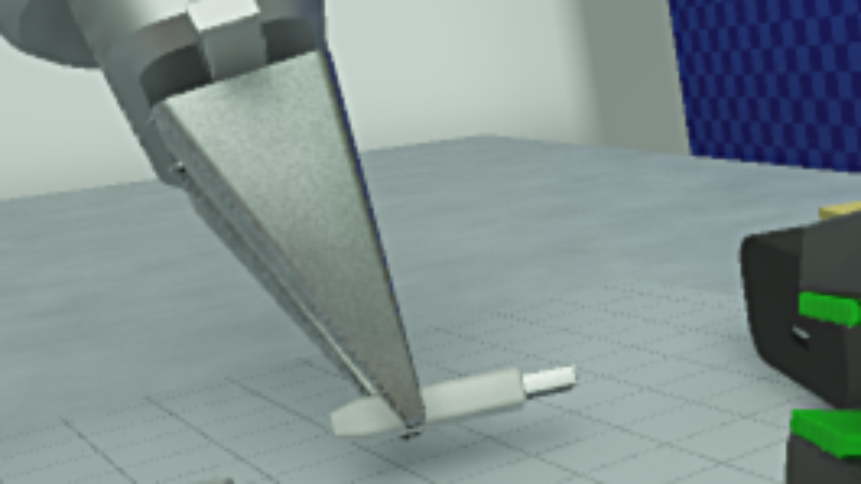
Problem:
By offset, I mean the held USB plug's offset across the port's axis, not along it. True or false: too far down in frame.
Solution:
False
